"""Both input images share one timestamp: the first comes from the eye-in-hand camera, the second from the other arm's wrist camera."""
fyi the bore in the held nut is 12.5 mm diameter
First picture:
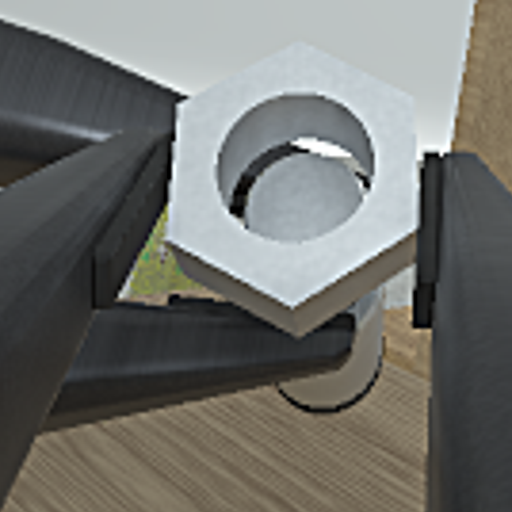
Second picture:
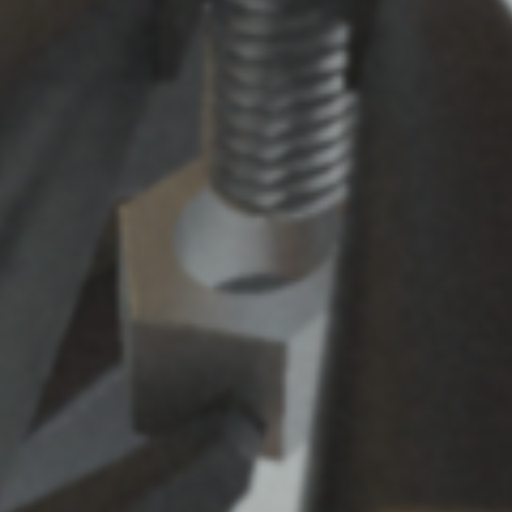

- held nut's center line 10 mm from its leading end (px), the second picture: [253, 334]
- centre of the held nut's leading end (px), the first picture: [302, 206]
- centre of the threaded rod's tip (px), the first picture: [305, 209]
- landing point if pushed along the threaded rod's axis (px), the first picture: [305, 228]
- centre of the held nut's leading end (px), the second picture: [257, 228]

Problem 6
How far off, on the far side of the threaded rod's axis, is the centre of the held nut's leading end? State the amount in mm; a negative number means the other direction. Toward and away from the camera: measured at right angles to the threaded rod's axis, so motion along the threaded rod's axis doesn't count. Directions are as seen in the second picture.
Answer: 0.5
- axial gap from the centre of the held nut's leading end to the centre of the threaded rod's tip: 6.0 mm
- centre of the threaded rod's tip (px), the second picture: [282, 165]
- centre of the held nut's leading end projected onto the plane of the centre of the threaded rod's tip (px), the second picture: [260, 162]
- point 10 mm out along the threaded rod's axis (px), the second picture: [277, 275]
